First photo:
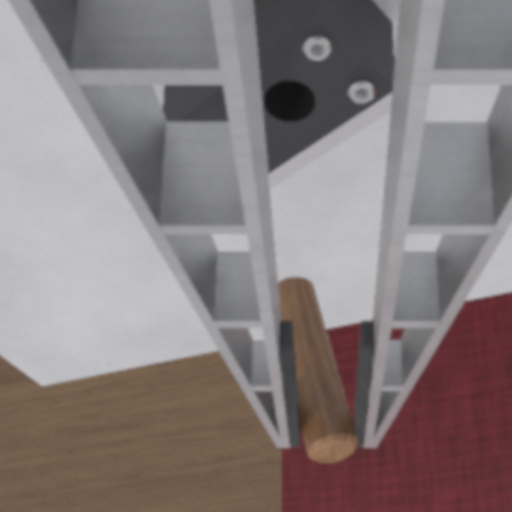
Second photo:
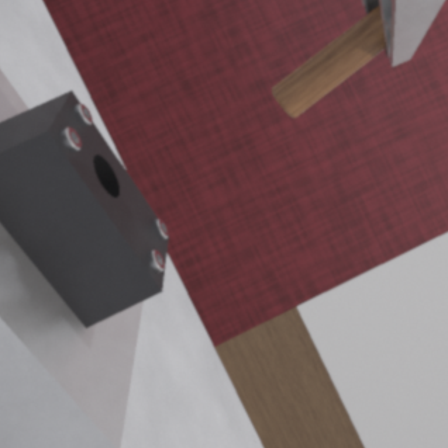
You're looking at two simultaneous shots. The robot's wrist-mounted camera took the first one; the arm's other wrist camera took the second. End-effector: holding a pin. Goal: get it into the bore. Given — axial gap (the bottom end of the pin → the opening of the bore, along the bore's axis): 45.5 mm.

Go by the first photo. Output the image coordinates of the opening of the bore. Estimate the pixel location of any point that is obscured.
[289, 101]
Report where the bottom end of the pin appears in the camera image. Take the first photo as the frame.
[291, 290]
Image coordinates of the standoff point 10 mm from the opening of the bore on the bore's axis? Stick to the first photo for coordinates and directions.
[289, 137]
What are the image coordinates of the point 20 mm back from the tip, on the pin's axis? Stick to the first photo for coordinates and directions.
[311, 365]
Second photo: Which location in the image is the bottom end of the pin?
[281, 104]
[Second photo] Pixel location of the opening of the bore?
[106, 176]
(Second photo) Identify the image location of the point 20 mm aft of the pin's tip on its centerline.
[342, 57]
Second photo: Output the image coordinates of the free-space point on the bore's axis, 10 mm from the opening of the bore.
[144, 158]
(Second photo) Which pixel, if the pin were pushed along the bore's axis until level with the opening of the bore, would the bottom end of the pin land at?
[118, 180]
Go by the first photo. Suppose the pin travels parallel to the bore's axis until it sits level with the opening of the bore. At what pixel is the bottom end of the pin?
[290, 122]
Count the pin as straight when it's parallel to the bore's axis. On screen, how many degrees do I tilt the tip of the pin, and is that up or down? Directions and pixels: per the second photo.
12.9°, up
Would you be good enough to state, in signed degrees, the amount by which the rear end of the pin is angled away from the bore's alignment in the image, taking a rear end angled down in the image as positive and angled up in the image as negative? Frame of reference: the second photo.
-12.9°
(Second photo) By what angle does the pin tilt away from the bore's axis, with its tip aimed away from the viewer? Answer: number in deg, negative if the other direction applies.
+1.7
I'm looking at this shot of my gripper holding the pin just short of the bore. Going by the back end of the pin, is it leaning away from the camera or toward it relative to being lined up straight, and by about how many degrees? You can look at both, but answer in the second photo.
Toward the camera, 1.7°
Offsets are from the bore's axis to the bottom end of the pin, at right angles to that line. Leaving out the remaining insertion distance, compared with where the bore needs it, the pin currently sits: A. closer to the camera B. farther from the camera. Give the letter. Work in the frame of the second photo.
B
